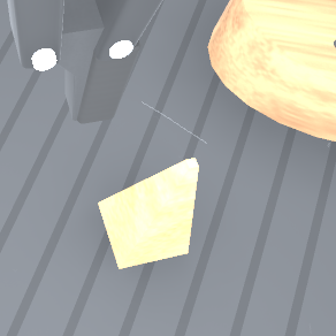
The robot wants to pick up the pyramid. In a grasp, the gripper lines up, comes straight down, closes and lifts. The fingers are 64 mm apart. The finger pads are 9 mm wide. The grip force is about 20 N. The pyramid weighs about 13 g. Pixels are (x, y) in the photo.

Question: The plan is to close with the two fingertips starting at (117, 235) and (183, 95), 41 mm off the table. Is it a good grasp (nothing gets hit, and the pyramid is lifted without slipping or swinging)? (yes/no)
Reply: no
